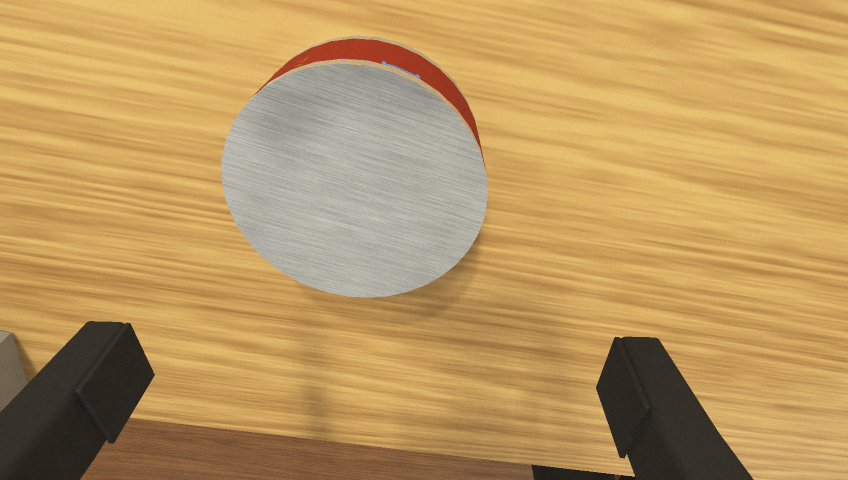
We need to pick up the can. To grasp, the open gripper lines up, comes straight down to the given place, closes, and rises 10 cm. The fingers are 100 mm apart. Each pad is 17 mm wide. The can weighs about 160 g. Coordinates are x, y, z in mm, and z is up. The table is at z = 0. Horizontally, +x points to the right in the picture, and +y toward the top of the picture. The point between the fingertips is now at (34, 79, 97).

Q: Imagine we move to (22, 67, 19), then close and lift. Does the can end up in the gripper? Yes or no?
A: Yes

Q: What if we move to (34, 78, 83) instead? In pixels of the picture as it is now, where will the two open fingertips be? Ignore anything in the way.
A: (175, 309) and (585, 320)

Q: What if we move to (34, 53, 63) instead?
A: (229, 320) and (552, 329)
